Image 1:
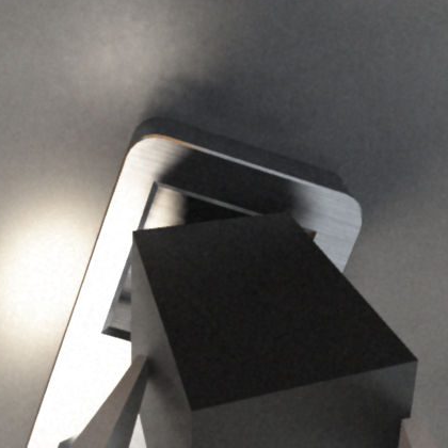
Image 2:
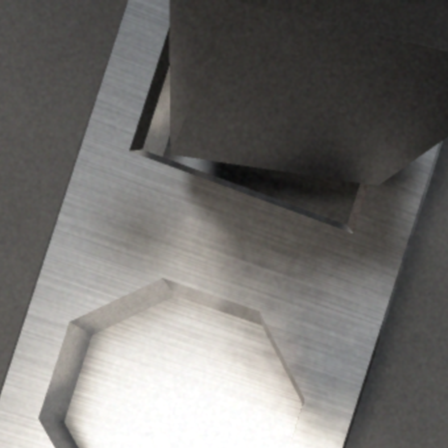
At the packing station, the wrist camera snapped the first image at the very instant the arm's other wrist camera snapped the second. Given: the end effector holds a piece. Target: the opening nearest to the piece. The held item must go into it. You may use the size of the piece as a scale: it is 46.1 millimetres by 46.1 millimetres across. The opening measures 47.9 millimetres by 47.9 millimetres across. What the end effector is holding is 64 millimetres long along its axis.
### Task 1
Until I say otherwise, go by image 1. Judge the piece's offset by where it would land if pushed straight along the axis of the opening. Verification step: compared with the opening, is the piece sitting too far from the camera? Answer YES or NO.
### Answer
NO
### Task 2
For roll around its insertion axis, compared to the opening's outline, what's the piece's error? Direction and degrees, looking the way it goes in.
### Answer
Counterclockwise 18°
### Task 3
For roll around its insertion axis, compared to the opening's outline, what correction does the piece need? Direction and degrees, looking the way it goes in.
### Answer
Clockwise 18°
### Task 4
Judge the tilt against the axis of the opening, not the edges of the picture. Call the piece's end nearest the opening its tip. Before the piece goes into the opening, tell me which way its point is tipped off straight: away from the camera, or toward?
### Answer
Toward
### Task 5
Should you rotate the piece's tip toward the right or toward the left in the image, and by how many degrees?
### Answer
Toward the right, 15°
